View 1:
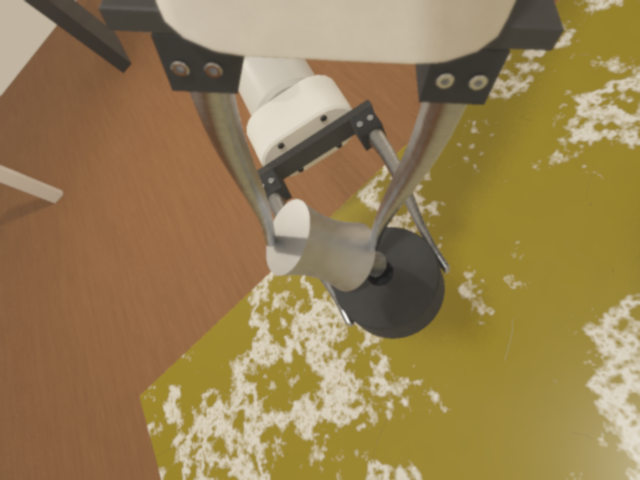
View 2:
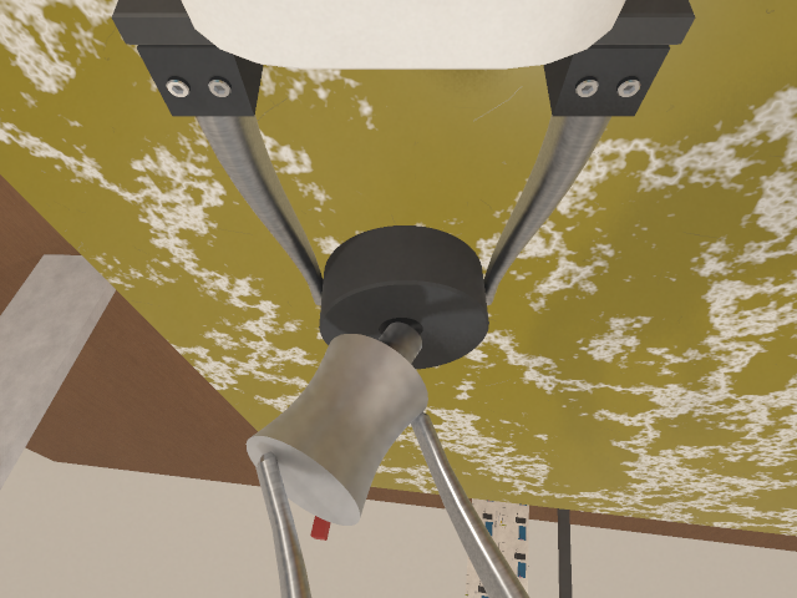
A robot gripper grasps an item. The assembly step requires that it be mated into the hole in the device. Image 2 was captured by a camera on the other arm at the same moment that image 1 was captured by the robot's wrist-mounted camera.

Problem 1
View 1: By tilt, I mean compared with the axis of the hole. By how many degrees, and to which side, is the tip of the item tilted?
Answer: 31° to the right

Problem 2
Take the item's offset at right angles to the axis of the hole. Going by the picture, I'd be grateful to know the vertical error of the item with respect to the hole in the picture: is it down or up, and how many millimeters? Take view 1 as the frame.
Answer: Up, 3.0 mm
